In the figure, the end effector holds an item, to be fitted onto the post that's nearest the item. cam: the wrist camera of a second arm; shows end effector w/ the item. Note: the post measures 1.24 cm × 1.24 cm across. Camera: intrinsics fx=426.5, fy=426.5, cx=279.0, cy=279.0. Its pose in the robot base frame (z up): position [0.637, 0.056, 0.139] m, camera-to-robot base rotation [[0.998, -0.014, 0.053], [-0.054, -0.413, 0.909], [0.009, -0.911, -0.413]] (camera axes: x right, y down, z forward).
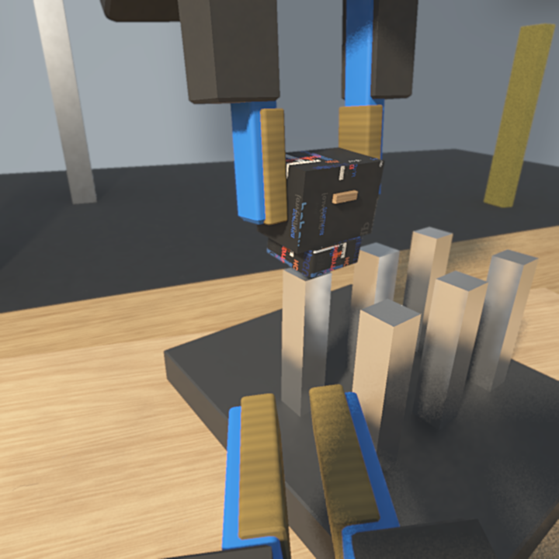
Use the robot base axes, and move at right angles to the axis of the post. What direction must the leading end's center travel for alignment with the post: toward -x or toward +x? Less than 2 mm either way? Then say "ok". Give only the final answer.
ok

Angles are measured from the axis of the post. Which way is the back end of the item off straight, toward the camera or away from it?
Toward the camera, by 3.7°.

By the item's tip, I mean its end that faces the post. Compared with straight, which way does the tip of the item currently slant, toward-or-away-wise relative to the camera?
Away from the camera

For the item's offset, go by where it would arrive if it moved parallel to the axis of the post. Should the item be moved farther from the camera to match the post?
Yes

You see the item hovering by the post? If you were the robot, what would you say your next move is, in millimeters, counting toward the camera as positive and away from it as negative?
-1.5 mm

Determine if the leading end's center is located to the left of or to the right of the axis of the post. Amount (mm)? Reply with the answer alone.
Right, 1.5 mm

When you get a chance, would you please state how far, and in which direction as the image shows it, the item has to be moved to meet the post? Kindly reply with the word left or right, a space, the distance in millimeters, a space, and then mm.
left 1.5 mm

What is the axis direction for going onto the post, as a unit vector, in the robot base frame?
[0.00, 0.00, -1.00]

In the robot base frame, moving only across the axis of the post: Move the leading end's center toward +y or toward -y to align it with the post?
+y

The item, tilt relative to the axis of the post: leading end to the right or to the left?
Left

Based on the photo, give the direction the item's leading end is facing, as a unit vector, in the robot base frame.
[-0.06, 0.07, -1.00]

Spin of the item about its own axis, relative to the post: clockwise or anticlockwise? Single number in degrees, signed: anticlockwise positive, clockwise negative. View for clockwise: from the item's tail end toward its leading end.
1.2

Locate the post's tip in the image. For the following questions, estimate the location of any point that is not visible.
(307, 271)

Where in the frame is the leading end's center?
(312, 257)

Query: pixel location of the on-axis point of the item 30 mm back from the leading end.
(322, 171)

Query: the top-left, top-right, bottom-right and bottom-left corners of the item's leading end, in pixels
(264, 251), (314, 238), (359, 262), (309, 279)

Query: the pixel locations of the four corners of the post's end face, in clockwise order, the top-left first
(283, 269), (309, 262), (331, 272), (305, 281)

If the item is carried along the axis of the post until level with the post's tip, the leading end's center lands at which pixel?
(311, 273)

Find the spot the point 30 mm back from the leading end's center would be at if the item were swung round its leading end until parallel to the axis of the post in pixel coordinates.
(315, 169)

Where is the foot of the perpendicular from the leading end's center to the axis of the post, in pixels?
(307, 255)
